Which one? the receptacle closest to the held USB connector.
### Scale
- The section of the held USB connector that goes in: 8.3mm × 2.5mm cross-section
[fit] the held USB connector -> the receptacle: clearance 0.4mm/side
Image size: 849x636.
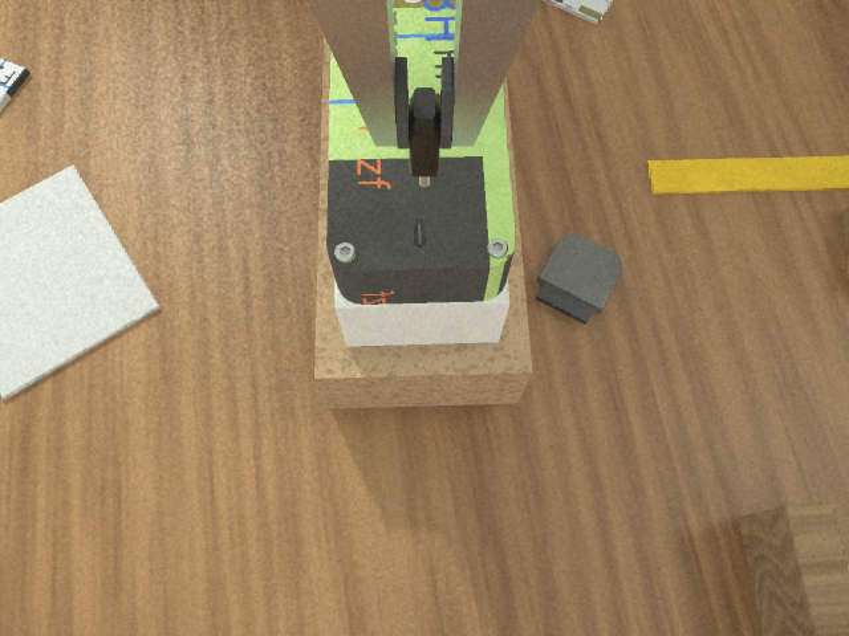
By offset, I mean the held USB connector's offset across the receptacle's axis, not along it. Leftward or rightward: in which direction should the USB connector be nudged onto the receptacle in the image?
Leftward
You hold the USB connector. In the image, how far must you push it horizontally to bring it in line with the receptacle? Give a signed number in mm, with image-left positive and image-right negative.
+1.4 mm
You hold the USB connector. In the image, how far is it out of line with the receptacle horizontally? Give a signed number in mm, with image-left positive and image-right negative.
-1.4 mm
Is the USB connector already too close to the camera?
Yes
